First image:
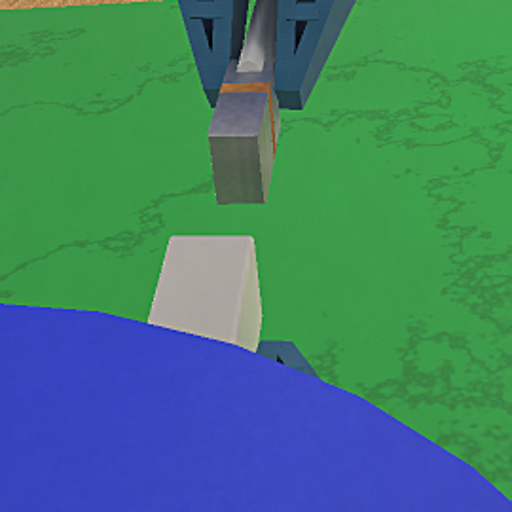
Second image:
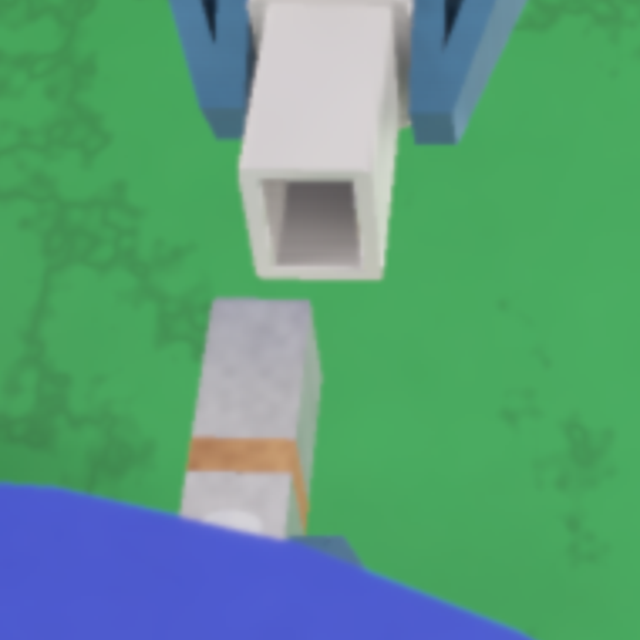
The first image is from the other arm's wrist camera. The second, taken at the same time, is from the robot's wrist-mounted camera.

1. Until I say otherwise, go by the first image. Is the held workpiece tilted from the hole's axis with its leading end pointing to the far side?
No
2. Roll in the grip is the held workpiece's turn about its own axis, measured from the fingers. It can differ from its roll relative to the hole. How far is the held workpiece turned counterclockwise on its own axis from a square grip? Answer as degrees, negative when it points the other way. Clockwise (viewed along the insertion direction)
-3
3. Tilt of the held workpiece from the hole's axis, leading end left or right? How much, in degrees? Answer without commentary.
1 deg left
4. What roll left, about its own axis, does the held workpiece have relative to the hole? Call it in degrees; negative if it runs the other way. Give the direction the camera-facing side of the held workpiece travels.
1
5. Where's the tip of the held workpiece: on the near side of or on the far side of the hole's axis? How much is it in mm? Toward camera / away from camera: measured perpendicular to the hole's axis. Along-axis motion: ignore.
5 mm to the near side
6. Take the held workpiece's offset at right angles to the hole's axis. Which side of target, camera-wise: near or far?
Near.
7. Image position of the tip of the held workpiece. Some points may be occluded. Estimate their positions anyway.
[236, 170]
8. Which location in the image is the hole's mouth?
[217, 279]
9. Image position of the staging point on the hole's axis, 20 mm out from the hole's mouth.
[241, 158]
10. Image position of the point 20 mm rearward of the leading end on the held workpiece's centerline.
[258, 81]
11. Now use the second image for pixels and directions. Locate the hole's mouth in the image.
[312, 226]
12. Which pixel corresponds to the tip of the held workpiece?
[269, 334]
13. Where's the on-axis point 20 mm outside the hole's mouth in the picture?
[276, 487]
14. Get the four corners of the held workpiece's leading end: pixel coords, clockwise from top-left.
[216, 297], [309, 300], [319, 368], [233, 365]
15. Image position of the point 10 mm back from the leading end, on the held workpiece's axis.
[250, 484]
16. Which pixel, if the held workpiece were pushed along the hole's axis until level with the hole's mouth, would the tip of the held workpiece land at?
[292, 183]
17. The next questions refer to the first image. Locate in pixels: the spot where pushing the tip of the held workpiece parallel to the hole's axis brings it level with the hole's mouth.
[221, 246]
